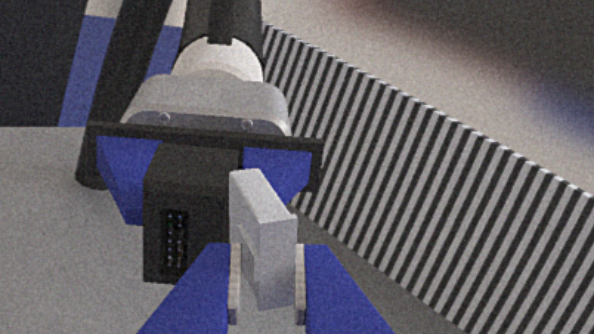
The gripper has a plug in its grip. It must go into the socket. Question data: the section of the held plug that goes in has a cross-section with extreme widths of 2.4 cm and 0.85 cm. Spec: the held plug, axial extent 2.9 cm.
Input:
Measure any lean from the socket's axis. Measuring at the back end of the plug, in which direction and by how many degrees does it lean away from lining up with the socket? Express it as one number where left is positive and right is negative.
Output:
-18.4°
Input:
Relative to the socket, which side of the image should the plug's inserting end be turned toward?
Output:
Right
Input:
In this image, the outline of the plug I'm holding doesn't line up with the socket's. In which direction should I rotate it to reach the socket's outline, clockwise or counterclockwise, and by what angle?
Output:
Clockwise, 4.7°.
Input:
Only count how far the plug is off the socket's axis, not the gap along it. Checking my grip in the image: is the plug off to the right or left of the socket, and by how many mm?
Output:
Right, 18.1 mm
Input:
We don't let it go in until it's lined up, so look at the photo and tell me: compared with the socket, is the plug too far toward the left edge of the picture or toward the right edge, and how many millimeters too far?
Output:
Toward the right edge, 18.1 mm
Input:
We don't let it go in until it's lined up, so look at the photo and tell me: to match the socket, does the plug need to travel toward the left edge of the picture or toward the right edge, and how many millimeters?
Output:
Toward the left edge, 18.1 mm
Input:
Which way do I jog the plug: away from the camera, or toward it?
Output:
away
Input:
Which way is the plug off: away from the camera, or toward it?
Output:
toward
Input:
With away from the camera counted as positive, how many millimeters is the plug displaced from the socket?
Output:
-23.6 mm
